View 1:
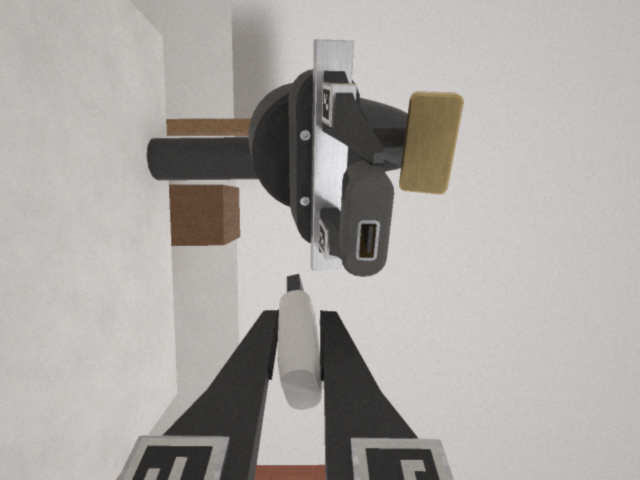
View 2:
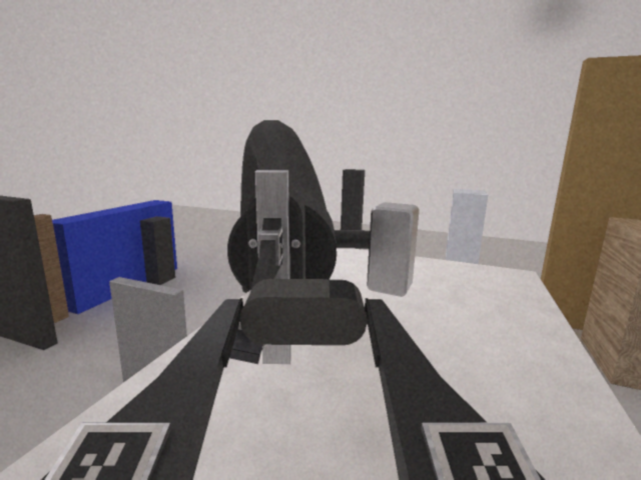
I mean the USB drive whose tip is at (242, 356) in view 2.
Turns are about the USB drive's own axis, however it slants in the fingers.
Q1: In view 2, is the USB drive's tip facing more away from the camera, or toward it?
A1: Toward
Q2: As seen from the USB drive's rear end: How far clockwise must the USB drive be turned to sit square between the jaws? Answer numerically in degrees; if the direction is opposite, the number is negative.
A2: 13
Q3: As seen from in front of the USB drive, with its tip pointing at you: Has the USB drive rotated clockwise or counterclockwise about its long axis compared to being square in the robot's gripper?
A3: Clockwise
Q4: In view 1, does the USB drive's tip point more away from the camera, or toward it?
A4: Away
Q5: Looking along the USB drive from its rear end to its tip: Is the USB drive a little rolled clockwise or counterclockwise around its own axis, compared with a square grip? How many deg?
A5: 13° counterclockwise
